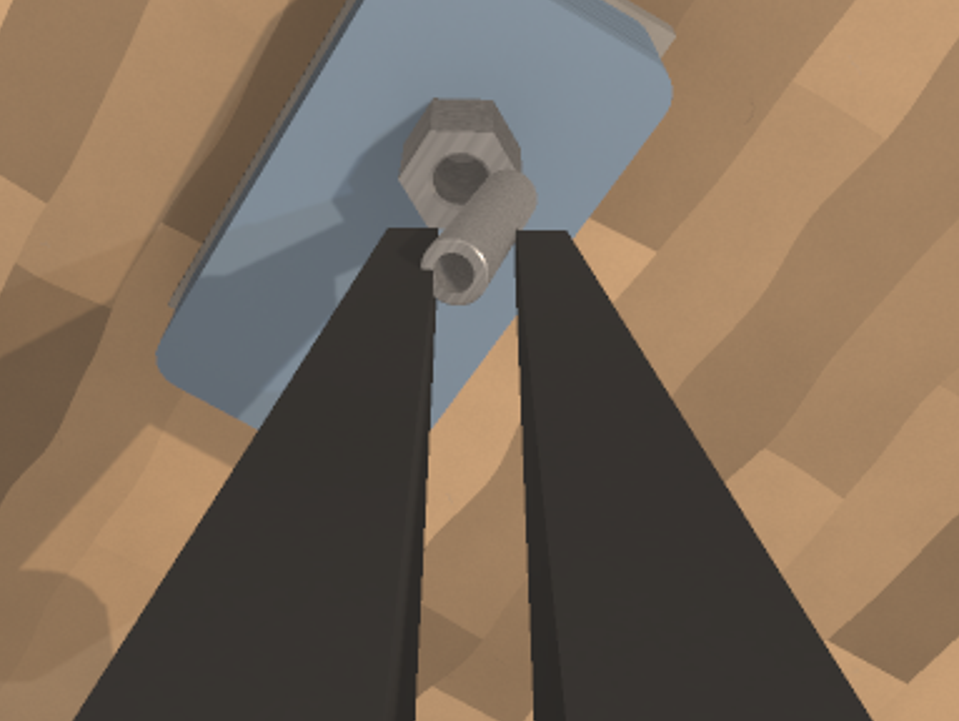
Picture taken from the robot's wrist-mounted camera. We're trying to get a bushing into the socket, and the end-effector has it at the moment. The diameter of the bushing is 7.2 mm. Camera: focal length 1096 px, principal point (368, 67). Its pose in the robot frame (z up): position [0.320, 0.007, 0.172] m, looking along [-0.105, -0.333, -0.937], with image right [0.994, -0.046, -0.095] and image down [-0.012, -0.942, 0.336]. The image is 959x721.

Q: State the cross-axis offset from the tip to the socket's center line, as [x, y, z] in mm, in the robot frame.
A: [-6.3, -1.5, 0.0]

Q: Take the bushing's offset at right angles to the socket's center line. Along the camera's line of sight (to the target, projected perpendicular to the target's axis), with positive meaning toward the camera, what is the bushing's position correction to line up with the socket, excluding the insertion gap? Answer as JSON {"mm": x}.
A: {"mm": -2}

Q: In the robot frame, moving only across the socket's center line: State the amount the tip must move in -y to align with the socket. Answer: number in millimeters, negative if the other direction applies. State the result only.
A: 2

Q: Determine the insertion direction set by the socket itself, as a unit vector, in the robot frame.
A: [0.00, 0.00, -1.00]

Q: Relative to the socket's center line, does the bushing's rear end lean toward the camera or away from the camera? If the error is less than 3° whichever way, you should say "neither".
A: Toward

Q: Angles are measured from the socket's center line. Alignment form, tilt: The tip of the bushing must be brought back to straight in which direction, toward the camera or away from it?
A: The tip must be brought back 10° toward the camera.

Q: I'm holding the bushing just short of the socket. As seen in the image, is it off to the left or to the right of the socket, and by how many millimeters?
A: To the right, 6 mm

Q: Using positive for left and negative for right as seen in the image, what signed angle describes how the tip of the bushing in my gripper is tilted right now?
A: -12°

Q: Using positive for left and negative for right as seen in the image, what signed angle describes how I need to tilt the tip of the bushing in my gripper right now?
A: 12°

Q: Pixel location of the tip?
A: (508, 196)

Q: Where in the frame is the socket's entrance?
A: (460, 181)

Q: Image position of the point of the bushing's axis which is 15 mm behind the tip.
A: (483, 231)

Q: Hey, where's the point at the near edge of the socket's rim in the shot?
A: (460, 156)

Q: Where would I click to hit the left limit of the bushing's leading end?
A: (481, 195)

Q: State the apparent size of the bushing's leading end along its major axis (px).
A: 57

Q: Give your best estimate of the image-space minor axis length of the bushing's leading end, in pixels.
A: 53

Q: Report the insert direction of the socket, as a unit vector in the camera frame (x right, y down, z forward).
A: [0.10, -0.34, 0.94]

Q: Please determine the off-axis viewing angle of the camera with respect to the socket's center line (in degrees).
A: 26

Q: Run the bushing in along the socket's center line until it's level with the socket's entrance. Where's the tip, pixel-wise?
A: (507, 171)
